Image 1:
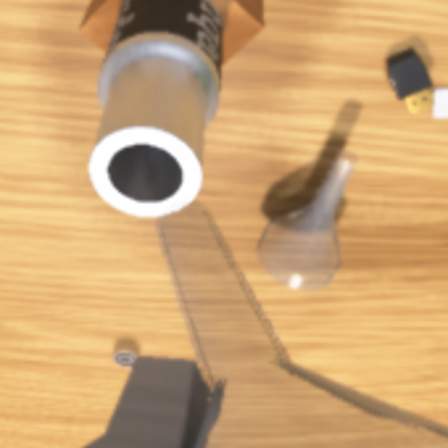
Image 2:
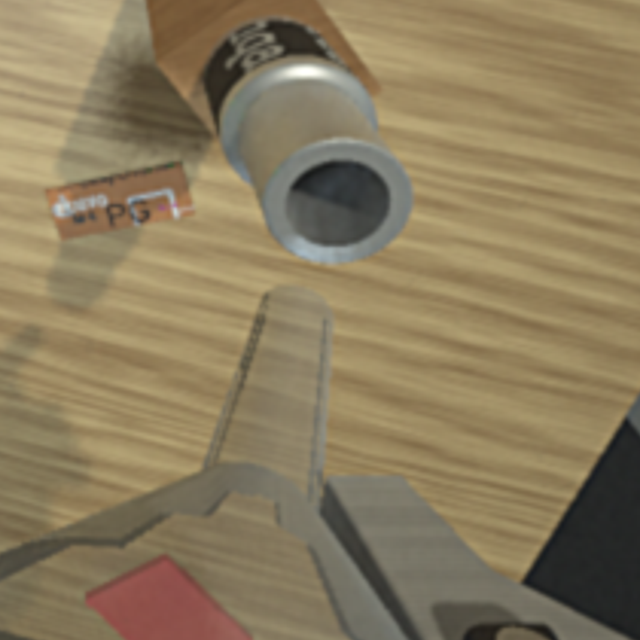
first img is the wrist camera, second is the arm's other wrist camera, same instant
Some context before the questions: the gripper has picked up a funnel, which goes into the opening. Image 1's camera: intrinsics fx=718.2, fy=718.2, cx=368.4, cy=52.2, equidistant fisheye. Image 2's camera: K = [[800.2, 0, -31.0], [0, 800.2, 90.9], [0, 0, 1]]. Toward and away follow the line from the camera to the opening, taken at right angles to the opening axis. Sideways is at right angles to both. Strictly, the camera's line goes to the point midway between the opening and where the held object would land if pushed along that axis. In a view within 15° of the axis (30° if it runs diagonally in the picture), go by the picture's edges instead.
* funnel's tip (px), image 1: (183, 222)
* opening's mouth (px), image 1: (145, 174)
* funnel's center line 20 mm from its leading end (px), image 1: (219, 307)
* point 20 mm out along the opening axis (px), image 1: (134, 247)
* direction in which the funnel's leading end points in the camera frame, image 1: [-0.45, -0.44, 0.78]
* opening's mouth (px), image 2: (337, 204)
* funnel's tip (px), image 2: (295, 315)
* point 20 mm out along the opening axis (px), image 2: (375, 276)
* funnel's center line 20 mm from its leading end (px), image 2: (275, 410)
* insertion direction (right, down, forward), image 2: [0.16, -0.35, 0.92]
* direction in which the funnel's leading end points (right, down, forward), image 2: [0.45, -0.33, 0.83]
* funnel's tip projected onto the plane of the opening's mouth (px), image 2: (267, 234)
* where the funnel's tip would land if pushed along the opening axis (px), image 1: (189, 144)

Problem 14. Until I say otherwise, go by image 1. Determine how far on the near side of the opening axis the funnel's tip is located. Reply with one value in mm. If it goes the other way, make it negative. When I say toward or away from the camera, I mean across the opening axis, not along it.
8.7

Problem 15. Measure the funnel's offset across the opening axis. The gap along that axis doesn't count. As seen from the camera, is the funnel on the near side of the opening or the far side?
near

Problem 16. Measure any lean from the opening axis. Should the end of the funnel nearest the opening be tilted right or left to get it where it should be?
right

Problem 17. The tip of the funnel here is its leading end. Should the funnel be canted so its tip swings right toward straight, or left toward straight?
Right

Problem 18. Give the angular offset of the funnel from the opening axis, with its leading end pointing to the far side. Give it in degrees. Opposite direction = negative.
5

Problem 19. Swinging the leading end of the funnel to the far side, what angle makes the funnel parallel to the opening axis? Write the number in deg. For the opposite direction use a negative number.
-5
